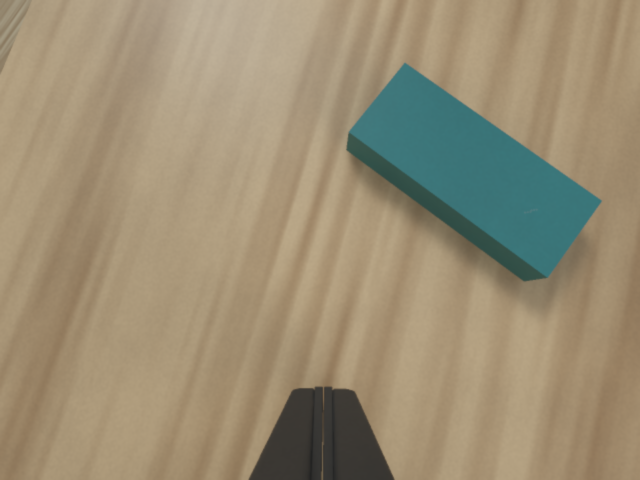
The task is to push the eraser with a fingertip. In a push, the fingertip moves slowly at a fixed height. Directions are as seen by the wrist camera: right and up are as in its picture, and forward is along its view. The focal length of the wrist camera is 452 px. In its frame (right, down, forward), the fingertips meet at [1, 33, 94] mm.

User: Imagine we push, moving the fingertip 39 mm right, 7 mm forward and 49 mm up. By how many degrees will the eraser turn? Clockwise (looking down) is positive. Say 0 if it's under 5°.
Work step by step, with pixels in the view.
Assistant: The push goes from [323, 400] to [499, 170].
In the view, it goes mostly up.
The center of mass is at [465, 173].
The push's line passes right of the center of mass.
Pushing up, right of the center of mass, turns it counterclockwise.
Answer: -39
